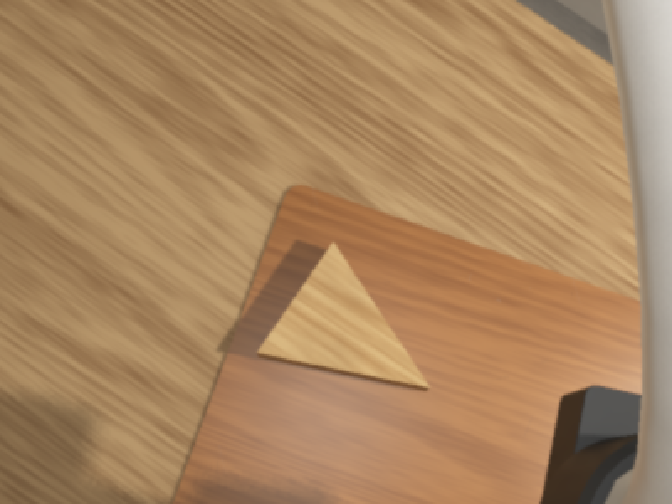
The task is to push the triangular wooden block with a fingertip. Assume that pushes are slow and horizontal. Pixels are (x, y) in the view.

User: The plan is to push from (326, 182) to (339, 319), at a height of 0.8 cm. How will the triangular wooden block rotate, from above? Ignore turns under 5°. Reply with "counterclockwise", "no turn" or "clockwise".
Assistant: no turn
